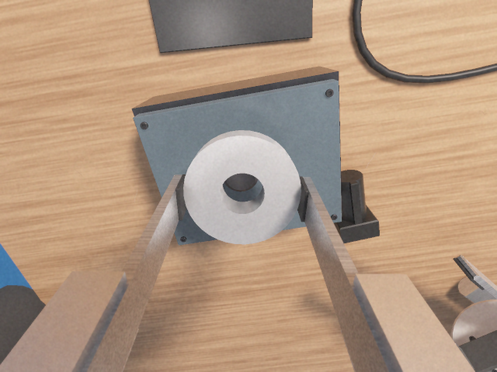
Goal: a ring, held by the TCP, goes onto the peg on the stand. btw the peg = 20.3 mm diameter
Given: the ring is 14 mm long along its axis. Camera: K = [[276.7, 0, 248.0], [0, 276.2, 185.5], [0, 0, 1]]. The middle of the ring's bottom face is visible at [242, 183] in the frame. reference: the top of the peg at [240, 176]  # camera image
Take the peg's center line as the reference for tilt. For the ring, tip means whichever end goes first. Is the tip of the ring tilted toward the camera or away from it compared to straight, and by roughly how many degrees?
Away from the camera, 6°
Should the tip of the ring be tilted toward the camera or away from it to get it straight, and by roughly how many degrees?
Toward the camera, 6°
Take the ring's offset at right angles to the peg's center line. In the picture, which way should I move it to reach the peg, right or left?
left
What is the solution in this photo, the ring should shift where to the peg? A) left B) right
A
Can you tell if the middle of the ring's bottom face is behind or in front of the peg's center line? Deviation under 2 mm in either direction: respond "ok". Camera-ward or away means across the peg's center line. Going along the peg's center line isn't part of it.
ok
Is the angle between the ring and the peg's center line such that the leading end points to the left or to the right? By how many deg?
0 deg
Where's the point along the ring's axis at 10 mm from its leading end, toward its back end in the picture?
[242, 190]
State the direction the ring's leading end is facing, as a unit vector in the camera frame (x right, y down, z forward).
[-0.01, -0.36, 0.93]
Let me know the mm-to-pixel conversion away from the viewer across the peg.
1.7
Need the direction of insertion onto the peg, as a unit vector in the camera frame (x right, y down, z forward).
[-0.01, -0.45, 0.89]
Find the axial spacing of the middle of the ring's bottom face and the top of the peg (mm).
6.8
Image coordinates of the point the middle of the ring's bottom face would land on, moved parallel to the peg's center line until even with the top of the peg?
[242, 178]
